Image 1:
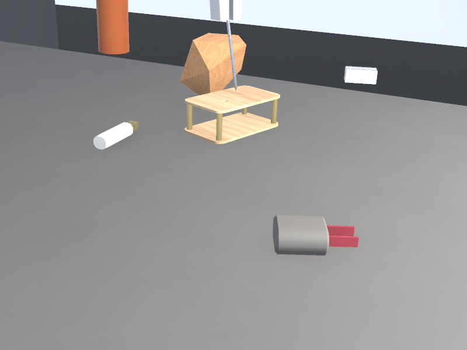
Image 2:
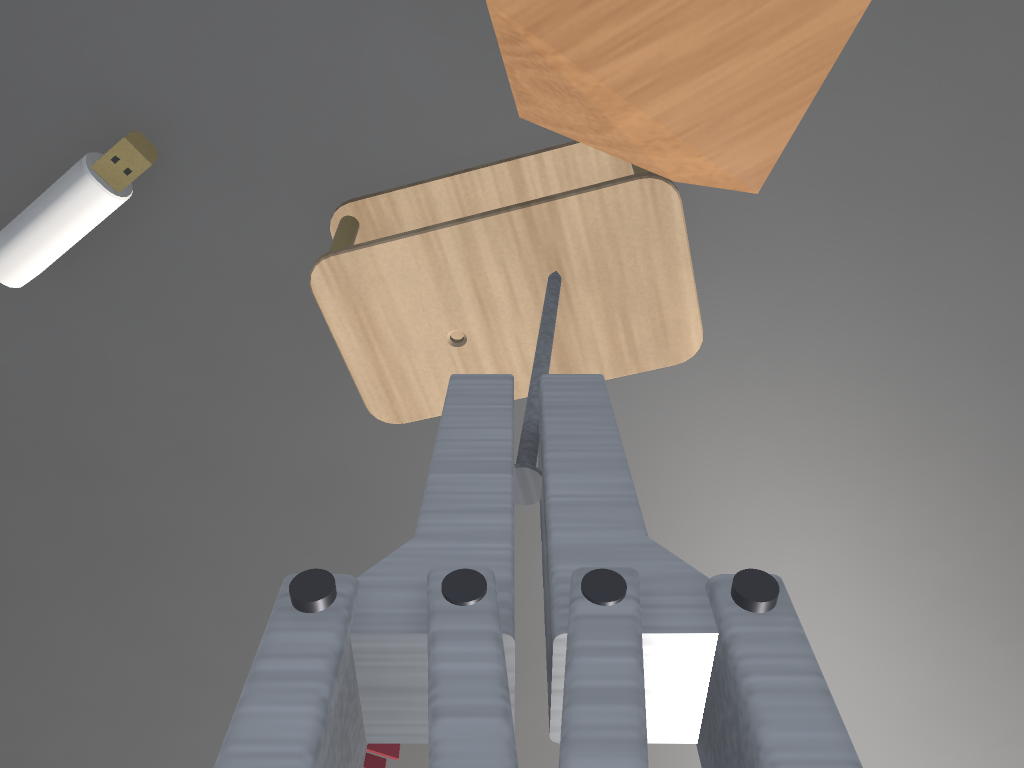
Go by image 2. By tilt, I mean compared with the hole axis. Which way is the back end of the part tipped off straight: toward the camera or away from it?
The back end is tipped toward the camera.
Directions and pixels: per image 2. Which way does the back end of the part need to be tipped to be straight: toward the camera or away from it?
The back end needs to be tipped away from the camera.
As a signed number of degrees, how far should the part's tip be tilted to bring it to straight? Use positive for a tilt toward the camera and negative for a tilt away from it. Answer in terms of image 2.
+7°
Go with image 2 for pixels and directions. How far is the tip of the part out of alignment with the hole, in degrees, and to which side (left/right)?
6 degrees, right
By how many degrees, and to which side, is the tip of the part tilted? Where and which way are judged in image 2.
6° to the right
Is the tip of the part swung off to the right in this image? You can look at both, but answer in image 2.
Yes.
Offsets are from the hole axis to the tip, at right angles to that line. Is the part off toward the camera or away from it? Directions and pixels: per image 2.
toward
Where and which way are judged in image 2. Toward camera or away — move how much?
19 mm away from the camera.
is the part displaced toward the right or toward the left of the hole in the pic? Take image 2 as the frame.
toward the right
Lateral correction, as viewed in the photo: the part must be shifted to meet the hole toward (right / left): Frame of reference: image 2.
Left
